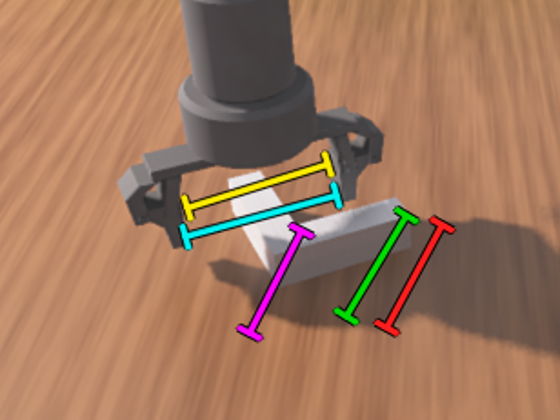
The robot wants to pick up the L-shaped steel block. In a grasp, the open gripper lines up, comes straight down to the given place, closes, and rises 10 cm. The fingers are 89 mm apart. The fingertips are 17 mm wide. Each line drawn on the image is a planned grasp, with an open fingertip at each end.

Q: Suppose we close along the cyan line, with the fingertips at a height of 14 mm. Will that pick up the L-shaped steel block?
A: Yes
